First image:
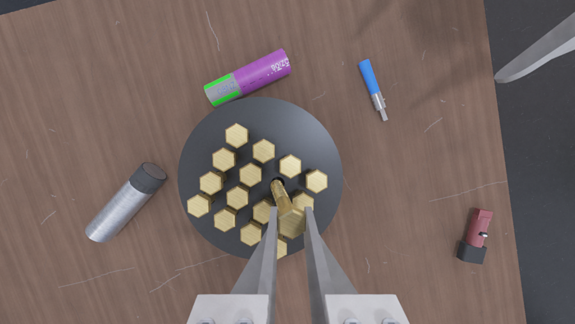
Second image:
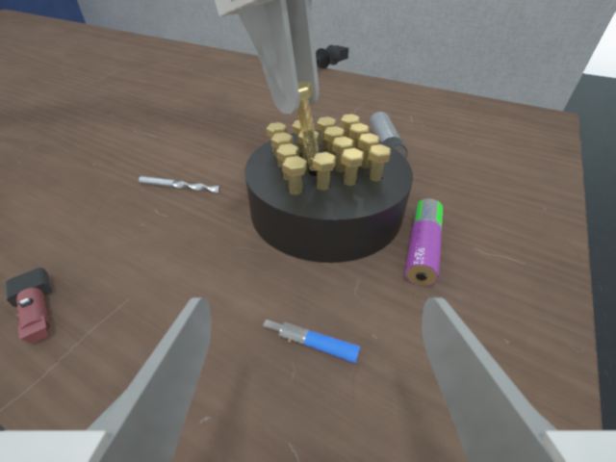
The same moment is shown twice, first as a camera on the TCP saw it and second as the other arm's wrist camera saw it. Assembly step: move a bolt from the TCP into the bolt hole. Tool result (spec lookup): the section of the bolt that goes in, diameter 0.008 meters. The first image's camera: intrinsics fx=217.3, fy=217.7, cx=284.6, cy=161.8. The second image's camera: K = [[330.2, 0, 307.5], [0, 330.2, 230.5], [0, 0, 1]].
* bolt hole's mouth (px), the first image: (277, 183)
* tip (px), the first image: (276, 185)
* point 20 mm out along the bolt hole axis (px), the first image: (276, 190)
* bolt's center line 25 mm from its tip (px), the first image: (282, 199)
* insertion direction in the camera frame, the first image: [0.00, -0.11, 0.99]
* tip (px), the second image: (315, 167)
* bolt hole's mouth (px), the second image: (315, 172)
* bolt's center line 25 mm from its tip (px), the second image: (308, 133)
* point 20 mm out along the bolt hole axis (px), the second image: (316, 144)
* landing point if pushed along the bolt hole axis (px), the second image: (315, 171)
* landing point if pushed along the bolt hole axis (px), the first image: (276, 184)
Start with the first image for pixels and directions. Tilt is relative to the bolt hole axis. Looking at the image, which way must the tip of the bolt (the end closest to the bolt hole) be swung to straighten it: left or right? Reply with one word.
right
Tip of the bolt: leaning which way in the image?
Left
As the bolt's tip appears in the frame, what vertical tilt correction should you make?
Tip tilted down
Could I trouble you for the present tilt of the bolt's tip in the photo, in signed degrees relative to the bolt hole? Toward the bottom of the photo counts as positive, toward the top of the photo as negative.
-6.6°
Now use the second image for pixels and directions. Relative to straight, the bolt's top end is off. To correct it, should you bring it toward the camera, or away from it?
away
